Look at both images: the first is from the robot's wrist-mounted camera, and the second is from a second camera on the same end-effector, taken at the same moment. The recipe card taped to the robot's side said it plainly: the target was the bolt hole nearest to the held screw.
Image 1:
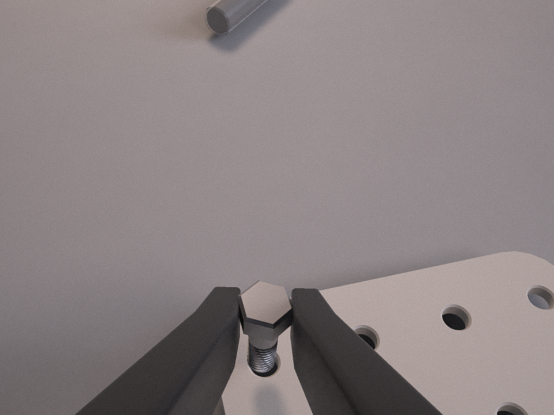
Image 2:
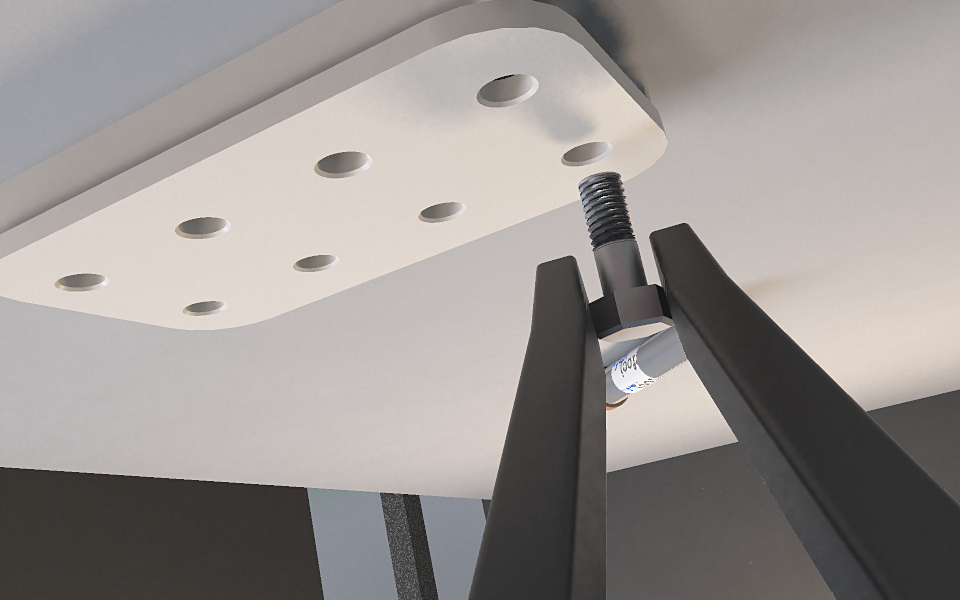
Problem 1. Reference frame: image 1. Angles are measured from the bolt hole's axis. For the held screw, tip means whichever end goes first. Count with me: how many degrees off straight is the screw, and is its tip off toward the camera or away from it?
2 degrees, toward the camera.
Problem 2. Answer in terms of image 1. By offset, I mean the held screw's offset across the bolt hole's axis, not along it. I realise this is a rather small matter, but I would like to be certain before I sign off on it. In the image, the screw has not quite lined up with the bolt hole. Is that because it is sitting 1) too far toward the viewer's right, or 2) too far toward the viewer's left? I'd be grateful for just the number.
2
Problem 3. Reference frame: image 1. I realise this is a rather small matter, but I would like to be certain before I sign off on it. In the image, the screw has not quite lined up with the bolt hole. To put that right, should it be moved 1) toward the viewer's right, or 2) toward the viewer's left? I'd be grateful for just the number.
1
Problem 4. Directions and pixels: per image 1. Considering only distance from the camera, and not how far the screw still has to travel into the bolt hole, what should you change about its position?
Move it farther from the camera
